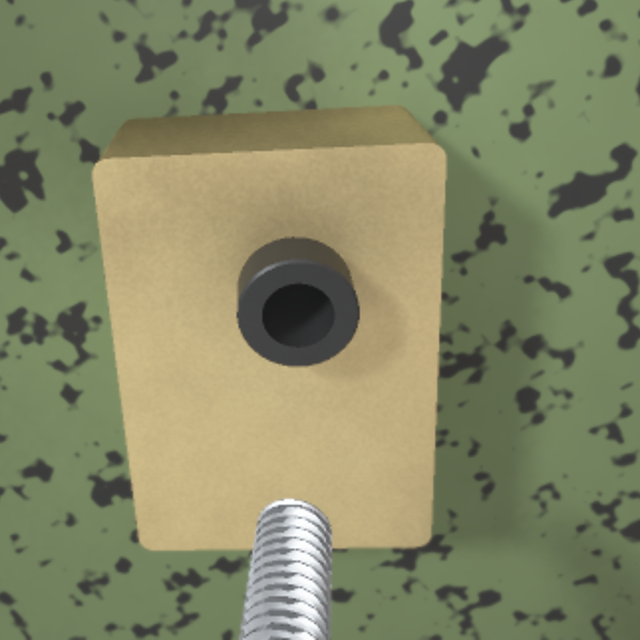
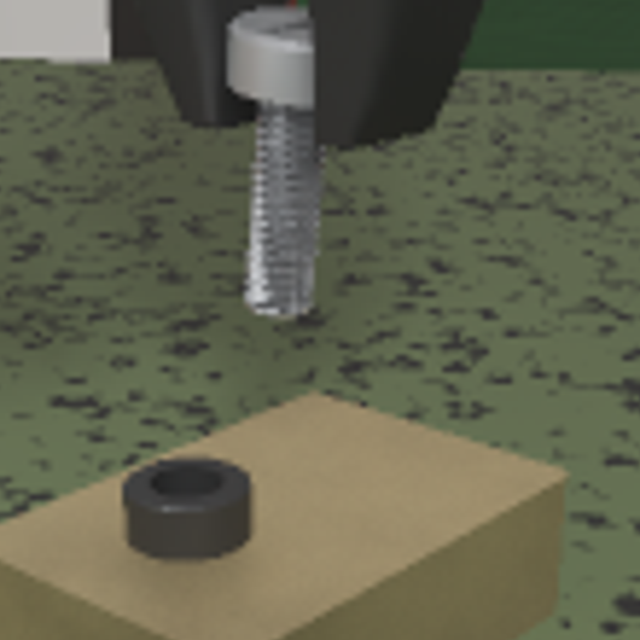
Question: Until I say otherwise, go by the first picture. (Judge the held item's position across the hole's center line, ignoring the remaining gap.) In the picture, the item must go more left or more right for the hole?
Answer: More right

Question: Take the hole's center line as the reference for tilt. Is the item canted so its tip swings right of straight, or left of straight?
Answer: Right

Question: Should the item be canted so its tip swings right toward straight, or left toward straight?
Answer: Left

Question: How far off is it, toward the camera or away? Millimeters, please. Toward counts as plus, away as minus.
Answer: -17.3 mm

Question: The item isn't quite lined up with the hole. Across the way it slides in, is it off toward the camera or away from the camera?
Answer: away

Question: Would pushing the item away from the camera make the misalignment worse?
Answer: Yes
